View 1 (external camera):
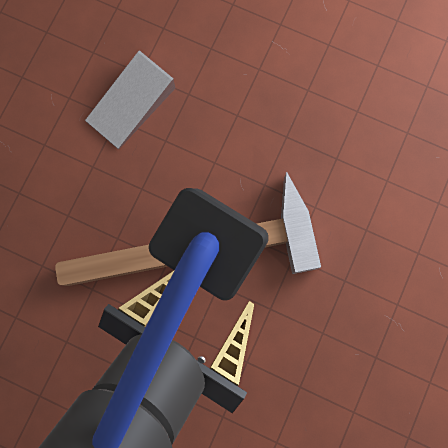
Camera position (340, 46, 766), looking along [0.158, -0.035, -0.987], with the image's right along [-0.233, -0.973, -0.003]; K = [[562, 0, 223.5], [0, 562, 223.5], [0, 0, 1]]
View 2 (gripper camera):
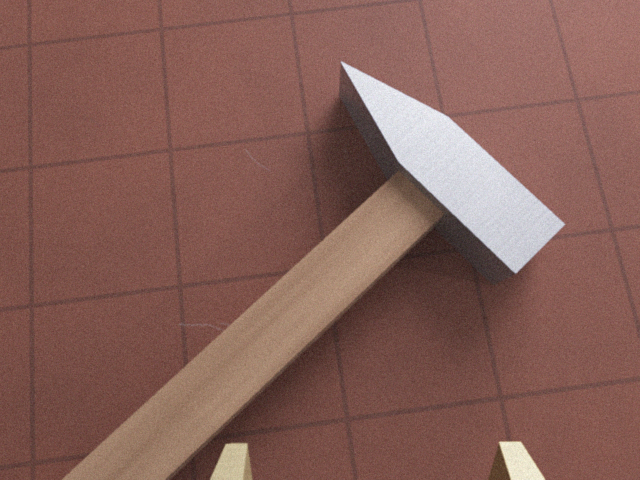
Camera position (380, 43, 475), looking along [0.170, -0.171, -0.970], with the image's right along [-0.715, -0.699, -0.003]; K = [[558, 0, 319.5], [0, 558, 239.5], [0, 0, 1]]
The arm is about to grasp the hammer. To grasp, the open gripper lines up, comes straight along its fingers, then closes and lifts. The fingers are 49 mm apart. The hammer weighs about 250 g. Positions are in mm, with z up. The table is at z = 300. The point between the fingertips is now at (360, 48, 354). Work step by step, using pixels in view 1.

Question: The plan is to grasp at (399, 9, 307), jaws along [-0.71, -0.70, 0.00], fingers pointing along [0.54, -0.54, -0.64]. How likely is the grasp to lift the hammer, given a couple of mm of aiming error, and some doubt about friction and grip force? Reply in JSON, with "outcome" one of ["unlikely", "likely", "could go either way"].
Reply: Open fingertips: (227, 219) and (278, 250)
Their height above the table: 7 mm
Way in: a finger hits the hammer at (213, 240).
Answer: {"outcome": "unlikely"}
